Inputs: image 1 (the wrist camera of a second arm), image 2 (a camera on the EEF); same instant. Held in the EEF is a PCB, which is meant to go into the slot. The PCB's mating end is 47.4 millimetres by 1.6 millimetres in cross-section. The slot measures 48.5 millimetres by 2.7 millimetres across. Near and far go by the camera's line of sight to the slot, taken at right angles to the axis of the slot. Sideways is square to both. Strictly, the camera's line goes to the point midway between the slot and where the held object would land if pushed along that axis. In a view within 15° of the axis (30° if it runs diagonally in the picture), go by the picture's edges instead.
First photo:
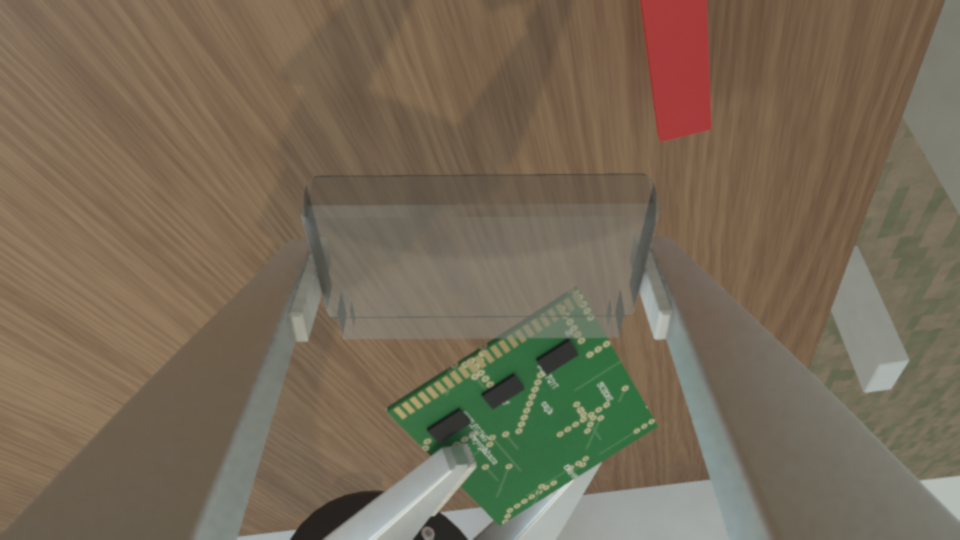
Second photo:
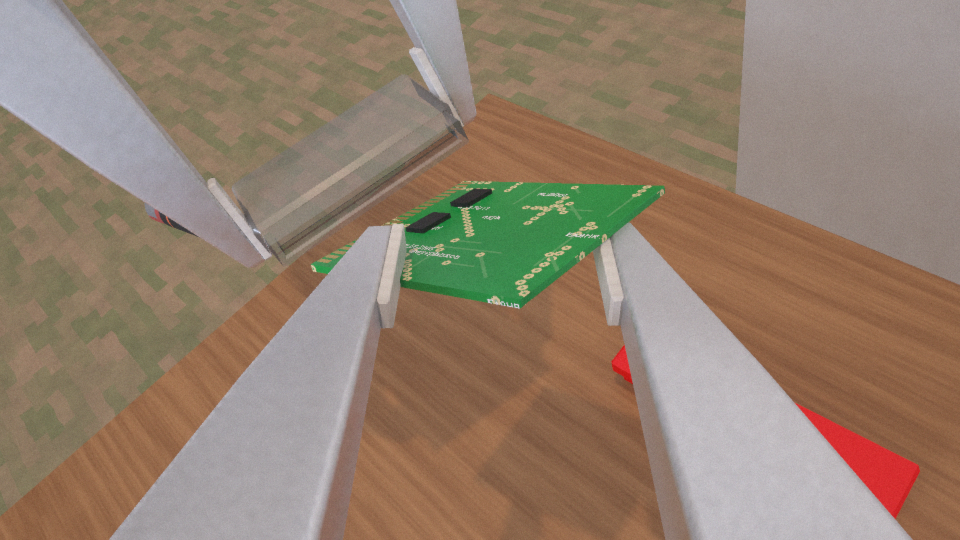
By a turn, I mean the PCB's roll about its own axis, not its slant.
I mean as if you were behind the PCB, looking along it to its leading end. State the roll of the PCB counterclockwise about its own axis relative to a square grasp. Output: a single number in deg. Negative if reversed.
+17
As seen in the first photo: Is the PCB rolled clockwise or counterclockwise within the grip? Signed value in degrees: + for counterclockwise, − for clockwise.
-17
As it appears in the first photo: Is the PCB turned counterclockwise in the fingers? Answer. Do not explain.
No
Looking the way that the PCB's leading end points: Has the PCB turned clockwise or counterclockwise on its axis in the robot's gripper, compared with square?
Counterclockwise
